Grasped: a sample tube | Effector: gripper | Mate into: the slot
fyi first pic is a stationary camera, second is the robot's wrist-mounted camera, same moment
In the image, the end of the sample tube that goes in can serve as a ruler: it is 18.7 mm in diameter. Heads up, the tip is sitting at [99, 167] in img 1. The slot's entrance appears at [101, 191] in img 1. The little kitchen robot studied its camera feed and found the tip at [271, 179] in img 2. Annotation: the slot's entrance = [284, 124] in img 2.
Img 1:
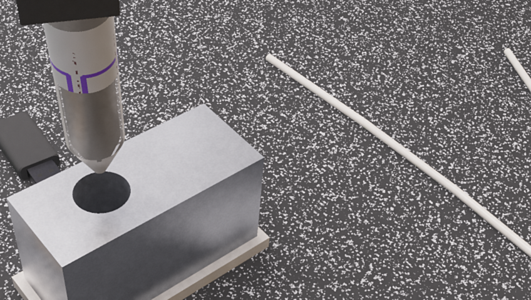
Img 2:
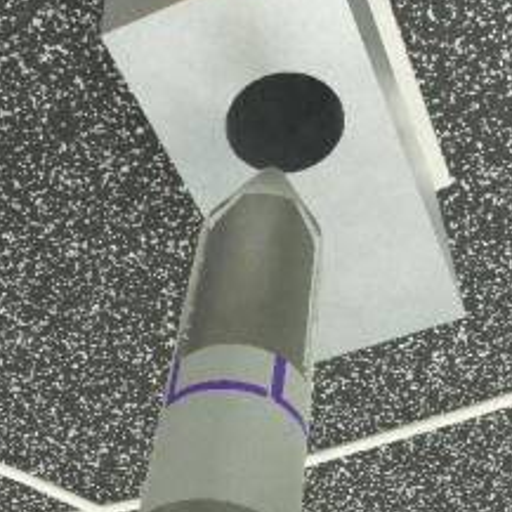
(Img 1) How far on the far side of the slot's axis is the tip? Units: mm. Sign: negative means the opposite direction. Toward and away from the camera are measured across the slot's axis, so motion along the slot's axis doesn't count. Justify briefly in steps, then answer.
Img 1: tip at [99, 167], slot at [101, 191]
Img 2: tip at [271, 179], slot at [284, 124]
Let g be the gap along the axis, d the offset away from img 1's camera, and s the offset to the right in img 1
s ≈ 0.2 mm
In img 1 it looks 8.0 mm out along the axis: 0.68 g + 0.73 d = 8.0
In img 2 it looks -2.9 mm across the axis (right is positive): 0.98 d - 0.19 s = -2.9
Solving: g = 14.9 mm, d = -2.9 mm
Answer: -2.9
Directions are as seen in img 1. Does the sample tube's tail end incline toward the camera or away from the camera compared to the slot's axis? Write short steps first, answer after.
If it were straight, the sample tube would be seen about 45° from end-on
It's seen about 37° from end-on
Its tail end leans 45 - 37 = 8° toward the camera, so its tip points away from the camera
Answer: Toward
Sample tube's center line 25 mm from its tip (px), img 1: [93, 120]
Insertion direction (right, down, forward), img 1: [-0.07, 0.72, 0.69]
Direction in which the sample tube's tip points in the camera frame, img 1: [-0.08, 0.61, 0.79]
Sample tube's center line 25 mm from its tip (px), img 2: [256, 280]
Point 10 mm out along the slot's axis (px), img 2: [288, 160]
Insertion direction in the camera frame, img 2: [0.00, -0.74, 0.68]
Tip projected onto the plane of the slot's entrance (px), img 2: [267, 125]
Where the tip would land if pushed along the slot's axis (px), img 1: [103, 197]
